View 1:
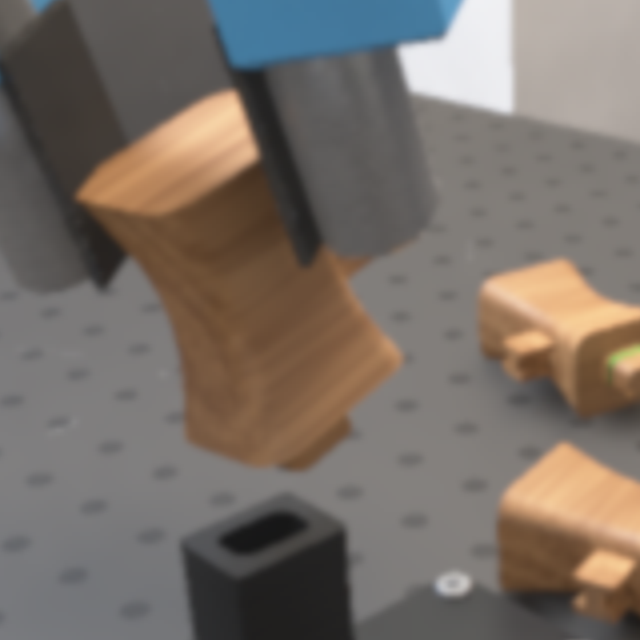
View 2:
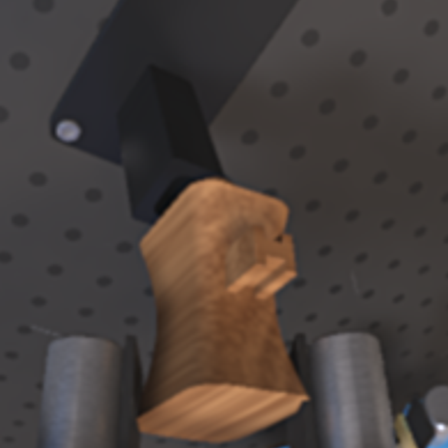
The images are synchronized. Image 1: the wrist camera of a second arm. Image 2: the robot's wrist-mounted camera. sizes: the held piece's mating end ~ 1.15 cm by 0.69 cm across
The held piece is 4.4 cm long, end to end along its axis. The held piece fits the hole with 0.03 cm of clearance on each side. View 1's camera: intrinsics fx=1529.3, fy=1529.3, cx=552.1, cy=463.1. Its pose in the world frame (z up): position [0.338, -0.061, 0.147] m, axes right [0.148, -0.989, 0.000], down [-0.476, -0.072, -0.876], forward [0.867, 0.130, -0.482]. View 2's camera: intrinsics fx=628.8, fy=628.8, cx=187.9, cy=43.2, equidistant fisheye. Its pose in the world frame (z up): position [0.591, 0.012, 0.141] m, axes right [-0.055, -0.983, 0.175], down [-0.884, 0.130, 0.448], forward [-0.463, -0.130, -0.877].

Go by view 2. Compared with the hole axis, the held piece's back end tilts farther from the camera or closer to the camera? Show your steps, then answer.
If it were straight, the held piece would be seen about 43° from end-on
It's seen about 52° from end-on
Its back end leans 52 - 43 = 9° farther from the camera, so its tip points closer to the camera
=> farther
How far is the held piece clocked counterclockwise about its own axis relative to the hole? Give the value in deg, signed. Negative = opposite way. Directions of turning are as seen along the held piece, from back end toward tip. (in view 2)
5
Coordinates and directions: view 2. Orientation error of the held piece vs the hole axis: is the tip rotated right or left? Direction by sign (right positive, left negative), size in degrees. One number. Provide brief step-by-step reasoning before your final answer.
Tip at (211, 195)
30 mm back along its center line: (214, 337)
If it were straight, that would be at (250, 316)
The difference has a component of 40.1 px left
At about 6.29 px/mm, that's 40.1 / 6.29 = 6.4 mm
Its back end leans asin(6.4 / 30) = 12° that way, so its tip points right
=> 12
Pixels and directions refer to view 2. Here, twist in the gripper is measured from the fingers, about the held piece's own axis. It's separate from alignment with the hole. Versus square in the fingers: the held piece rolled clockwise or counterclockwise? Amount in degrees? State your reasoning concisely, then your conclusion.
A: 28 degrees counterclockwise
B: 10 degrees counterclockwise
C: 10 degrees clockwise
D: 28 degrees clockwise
Across its tip, its midline runs from (195, 190) to (225, 200)
Square in the fingers, that would run from (193, 195) to (228, 195)
So it's rolled about 28° clockwise
=> D
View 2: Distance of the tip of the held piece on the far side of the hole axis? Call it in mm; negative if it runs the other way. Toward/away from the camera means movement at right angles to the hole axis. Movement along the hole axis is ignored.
-6.8
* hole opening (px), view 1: (263, 532)
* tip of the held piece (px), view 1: (313, 445)
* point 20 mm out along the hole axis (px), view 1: (249, 396)
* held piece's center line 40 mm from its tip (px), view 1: (209, 179)
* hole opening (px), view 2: (178, 198)
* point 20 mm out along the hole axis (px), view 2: (196, 267)
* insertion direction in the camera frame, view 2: [-0.18, -0.45, 0.88]
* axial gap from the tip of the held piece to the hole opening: 9.3 mm
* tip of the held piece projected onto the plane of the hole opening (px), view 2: (201, 166)
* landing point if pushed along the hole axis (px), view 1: (318, 506)
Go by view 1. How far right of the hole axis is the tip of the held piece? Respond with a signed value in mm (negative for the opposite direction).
7.6
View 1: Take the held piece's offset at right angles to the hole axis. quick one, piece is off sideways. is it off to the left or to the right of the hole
to the right
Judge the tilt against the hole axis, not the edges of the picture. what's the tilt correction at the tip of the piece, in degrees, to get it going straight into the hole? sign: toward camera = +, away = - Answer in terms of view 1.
+7°
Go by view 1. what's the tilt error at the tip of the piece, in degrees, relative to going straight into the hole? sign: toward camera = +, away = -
-7°
